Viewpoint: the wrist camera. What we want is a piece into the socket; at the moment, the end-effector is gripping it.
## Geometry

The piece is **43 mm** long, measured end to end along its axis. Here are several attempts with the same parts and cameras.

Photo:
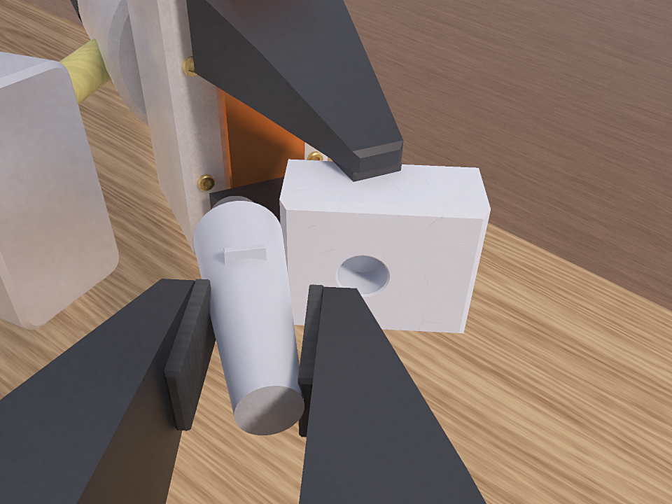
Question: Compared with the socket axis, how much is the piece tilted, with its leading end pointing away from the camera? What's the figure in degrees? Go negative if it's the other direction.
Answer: 6
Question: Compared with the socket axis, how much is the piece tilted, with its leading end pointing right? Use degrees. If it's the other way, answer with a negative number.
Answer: -15
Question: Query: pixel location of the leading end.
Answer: [234, 217]
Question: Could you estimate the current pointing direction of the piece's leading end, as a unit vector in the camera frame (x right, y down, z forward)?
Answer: [-0.23, -0.54, 0.81]

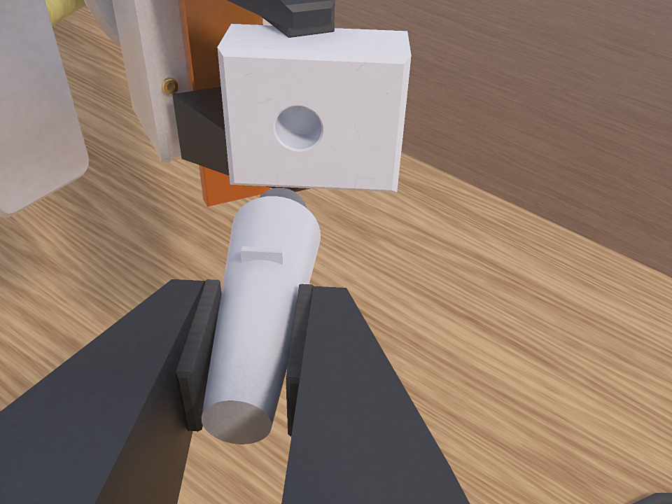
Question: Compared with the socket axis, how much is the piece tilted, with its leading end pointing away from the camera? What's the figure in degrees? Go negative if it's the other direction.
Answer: 0
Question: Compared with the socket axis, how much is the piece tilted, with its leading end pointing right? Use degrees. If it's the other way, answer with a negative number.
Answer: 0
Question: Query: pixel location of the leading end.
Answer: [281, 208]
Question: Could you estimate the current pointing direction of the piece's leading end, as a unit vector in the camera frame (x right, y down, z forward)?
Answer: [0.04, -0.61, 0.79]

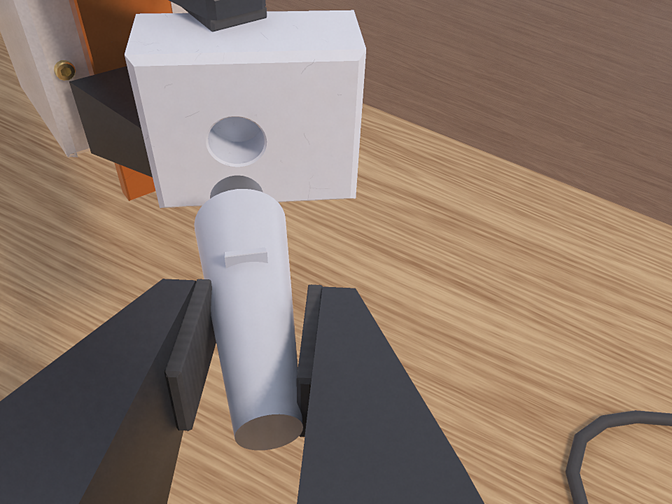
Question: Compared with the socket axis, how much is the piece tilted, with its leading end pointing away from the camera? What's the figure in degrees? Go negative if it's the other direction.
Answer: 1
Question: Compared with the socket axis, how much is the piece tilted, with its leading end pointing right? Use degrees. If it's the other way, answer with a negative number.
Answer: -5
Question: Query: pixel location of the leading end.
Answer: [236, 195]
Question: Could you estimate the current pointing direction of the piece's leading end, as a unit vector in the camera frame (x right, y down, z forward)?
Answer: [-0.20, -0.69, 0.69]

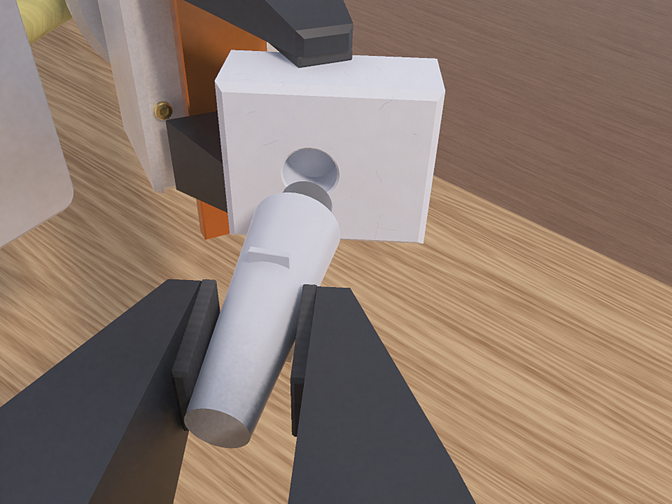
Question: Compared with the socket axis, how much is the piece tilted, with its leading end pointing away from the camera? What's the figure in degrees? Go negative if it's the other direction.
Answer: -6
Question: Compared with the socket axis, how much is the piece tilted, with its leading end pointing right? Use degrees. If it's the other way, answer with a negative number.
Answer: 8
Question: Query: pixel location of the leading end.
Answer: [307, 201]
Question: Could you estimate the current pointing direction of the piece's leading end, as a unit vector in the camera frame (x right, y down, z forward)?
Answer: [0.20, -0.65, 0.73]

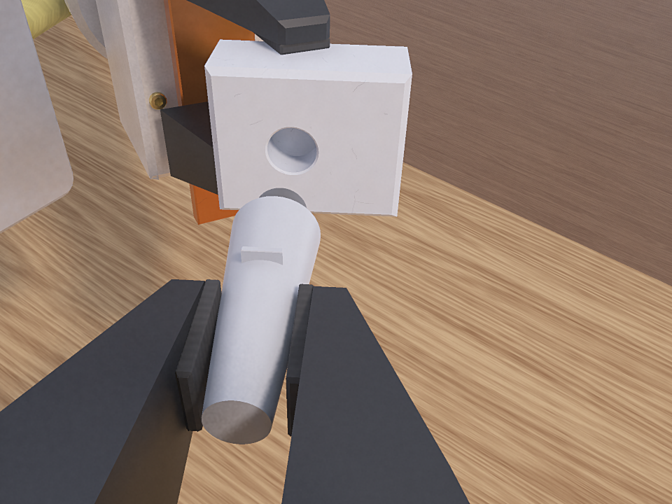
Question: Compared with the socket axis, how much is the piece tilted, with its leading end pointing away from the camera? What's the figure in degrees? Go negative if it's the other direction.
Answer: 0
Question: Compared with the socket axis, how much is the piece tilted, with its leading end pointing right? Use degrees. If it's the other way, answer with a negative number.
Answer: 0
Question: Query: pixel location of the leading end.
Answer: [281, 208]
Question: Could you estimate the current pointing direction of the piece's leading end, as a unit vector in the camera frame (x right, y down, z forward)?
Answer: [0.04, -0.61, 0.79]

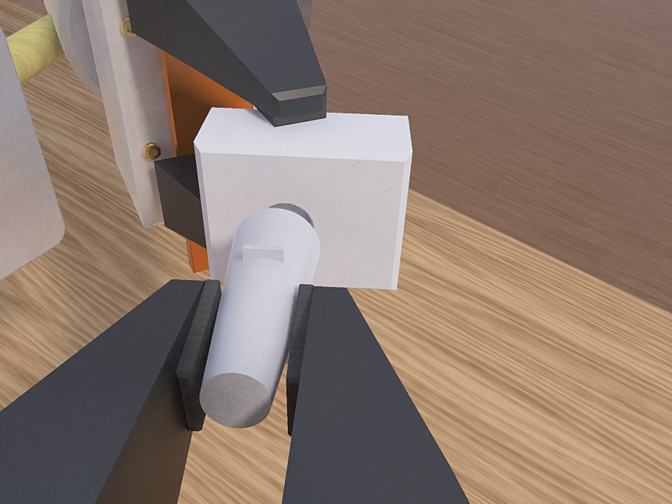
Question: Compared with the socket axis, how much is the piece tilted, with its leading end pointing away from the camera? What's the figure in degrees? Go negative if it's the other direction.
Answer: 8
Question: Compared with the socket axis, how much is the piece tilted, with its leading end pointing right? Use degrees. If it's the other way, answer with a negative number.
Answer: 1
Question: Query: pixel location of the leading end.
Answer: [281, 228]
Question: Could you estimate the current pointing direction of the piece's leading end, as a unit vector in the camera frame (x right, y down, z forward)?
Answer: [0.04, -0.47, 0.88]

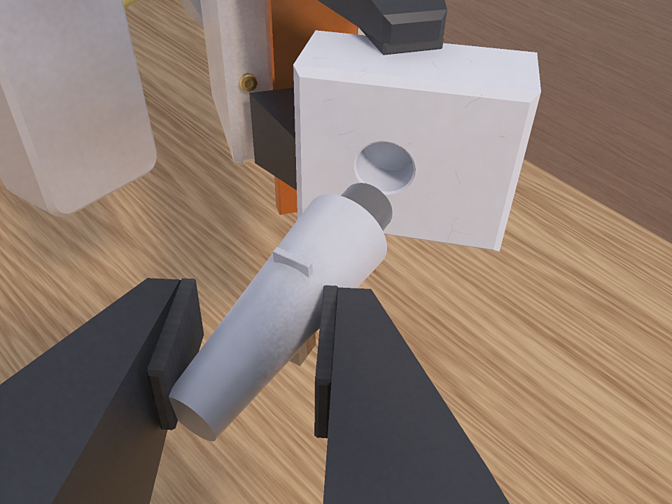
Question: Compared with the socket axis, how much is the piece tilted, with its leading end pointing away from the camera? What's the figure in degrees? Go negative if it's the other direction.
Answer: -10
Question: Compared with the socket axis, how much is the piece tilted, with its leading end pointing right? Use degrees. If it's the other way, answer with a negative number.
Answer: 18
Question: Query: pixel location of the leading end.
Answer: [369, 204]
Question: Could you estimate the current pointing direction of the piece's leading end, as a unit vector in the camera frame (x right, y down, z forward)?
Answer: [0.52, -0.63, 0.57]

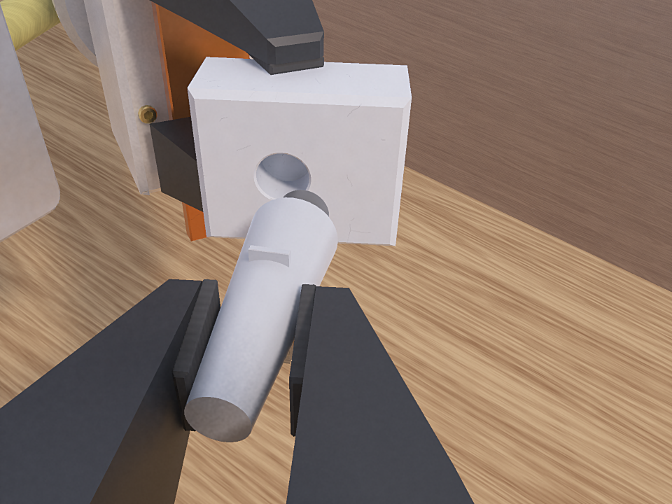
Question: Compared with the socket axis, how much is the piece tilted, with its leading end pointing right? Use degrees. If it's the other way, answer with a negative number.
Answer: 8
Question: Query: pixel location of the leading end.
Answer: [304, 211]
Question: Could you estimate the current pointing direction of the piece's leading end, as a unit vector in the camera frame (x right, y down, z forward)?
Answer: [0.18, -0.59, 0.79]
